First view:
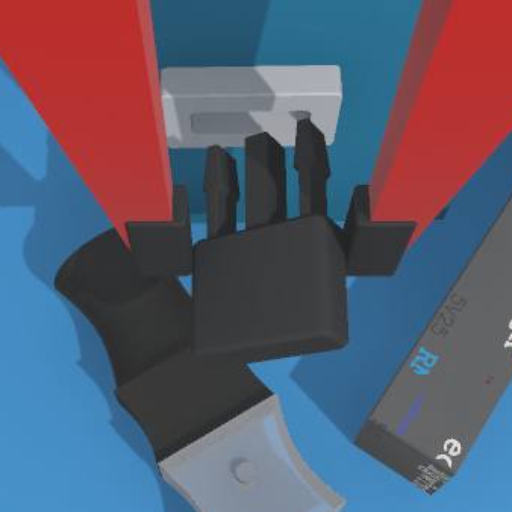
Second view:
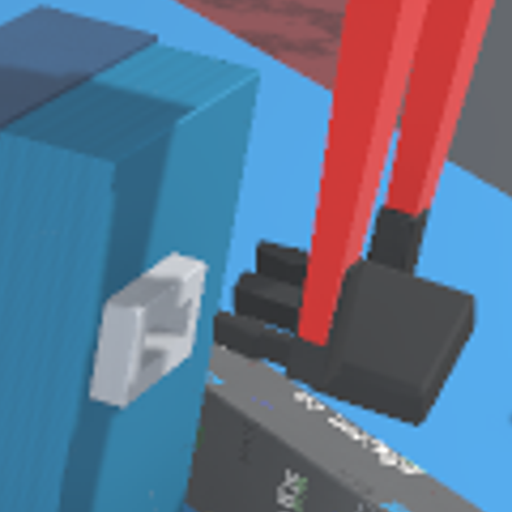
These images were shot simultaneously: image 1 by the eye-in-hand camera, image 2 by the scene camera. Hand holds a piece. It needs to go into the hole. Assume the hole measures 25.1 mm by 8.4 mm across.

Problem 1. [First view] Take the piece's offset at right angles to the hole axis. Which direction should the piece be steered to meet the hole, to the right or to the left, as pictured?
It should be steered to the left.

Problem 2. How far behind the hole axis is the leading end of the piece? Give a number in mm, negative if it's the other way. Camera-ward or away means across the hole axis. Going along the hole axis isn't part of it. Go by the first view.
-11

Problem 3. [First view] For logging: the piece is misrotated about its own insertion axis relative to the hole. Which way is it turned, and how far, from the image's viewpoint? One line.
counterclockwise 30.0 degrees

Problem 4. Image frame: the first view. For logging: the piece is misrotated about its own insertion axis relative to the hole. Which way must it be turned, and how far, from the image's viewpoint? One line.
clockwise 30.0 degrees

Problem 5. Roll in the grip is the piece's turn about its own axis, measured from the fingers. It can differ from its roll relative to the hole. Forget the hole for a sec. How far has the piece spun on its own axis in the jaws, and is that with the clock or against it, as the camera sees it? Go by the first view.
30.0 degrees against the clock

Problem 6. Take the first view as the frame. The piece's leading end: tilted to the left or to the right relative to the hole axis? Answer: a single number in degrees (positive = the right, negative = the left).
1.2

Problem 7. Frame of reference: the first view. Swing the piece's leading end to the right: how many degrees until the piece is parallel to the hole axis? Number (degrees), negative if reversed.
-1.2

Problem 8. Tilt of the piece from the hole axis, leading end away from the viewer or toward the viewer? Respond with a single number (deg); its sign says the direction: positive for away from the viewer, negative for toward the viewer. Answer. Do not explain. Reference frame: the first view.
-2.1
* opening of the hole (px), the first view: (250, 122)
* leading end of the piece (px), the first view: (265, 141)
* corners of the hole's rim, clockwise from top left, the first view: (190, 112), (311, 110), (308, 132), (191, 134)
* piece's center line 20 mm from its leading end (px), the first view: (266, 236)
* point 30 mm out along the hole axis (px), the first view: (254, 252)
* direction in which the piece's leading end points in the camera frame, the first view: [0.00, -0.94, 0.34]
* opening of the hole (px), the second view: (166, 334)
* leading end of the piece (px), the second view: (237, 291)
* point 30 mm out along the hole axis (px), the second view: (313, 377)
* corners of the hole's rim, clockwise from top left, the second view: (146, 331), (192, 296), (185, 336), (139, 372)
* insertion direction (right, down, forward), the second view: [-0.89, -0.25, 0.38]
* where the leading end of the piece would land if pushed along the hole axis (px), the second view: (180, 275)
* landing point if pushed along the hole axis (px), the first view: (263, 90)

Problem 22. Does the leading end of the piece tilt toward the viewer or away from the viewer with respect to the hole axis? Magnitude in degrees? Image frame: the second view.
0.3° away
